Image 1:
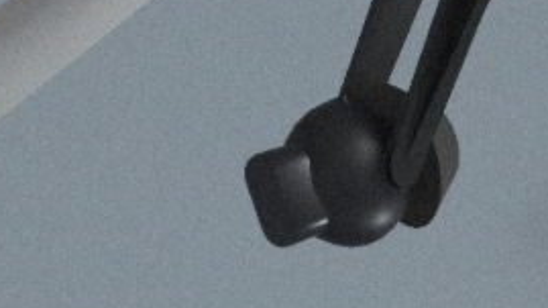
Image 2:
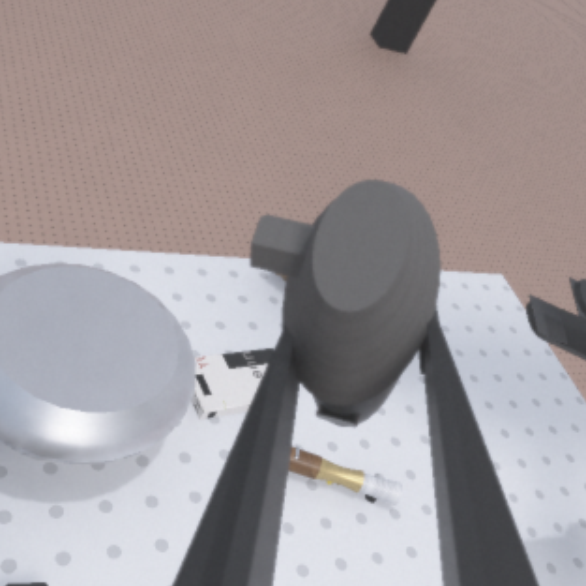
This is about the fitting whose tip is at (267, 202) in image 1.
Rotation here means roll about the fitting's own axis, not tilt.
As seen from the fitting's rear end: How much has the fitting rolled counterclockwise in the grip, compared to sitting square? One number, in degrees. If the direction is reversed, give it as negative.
-14

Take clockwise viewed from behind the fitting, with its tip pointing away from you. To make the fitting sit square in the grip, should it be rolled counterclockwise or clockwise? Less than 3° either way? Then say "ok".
counterclockwise

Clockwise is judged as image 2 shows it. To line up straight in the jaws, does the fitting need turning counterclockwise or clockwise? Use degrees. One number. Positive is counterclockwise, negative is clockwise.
+14

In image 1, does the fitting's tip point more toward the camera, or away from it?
toward
